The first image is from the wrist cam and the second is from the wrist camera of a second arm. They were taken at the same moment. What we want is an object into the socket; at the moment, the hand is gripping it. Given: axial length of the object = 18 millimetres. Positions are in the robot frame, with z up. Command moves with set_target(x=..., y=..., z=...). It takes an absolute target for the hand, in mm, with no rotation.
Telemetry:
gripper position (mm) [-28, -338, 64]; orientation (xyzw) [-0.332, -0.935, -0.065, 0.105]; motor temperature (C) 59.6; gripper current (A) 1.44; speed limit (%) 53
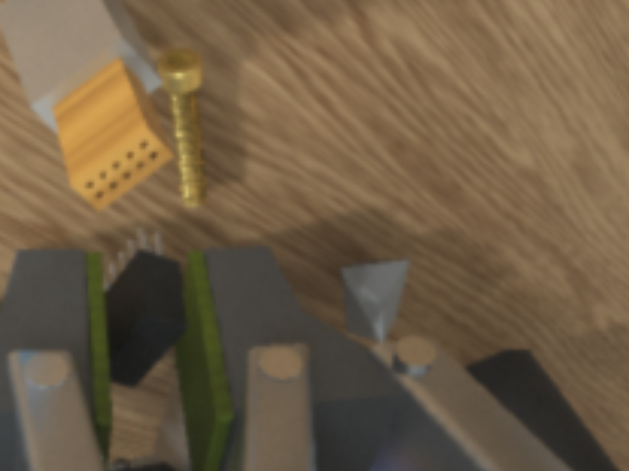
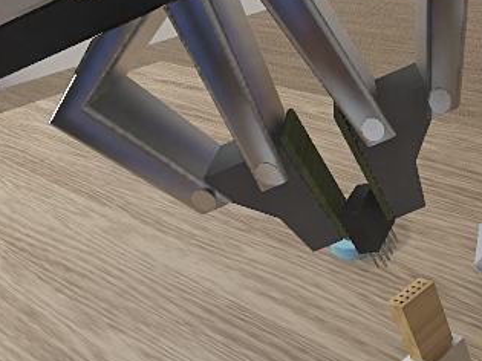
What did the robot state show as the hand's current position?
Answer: [-28, -338, 64]

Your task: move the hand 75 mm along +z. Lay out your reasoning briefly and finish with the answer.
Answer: Now at [-28, -338, 64]
Move by [0, 0, 75]
x: -28 + 0 = -28
y: -338 + 0 = -338
z: 64 + 75 = 139
=> set_target(x=-28, y=-338, z=139)
